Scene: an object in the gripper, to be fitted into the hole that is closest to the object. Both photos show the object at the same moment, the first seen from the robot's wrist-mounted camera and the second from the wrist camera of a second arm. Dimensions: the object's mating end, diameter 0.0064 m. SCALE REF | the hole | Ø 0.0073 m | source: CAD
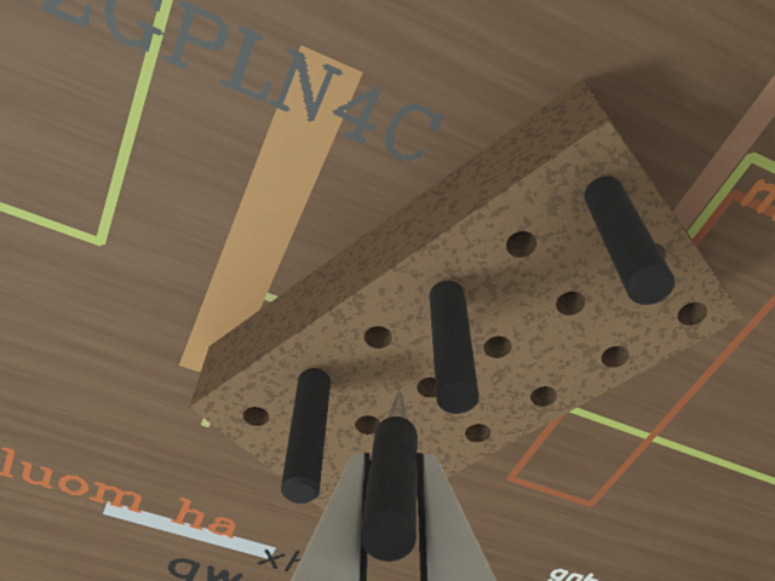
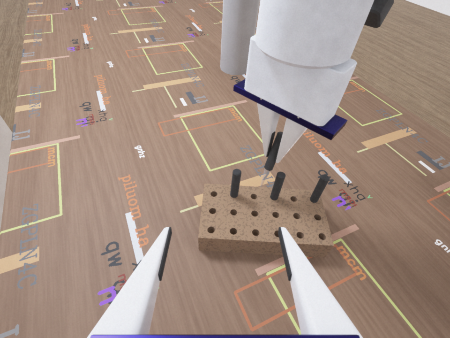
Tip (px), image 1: (399, 394)
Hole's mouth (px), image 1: (378, 337)
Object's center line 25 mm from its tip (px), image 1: (395, 440)
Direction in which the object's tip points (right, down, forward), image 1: [0.04, -0.23, 0.97]
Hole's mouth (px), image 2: (253, 196)
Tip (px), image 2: (260, 186)
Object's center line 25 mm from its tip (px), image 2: (269, 166)
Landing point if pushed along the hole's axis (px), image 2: (257, 199)
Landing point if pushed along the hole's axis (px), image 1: (398, 337)
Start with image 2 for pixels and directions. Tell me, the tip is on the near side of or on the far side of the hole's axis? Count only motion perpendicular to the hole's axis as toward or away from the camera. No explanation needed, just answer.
Near side
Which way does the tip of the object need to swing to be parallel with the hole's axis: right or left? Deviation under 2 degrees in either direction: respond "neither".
Right
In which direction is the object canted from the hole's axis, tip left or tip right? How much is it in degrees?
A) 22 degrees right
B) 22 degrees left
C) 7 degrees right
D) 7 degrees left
D
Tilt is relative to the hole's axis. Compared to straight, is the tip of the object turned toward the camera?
Yes
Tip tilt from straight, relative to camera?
20° toward the camera.
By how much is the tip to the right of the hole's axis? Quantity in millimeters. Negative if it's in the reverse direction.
5
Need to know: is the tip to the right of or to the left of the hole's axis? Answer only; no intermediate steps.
Right
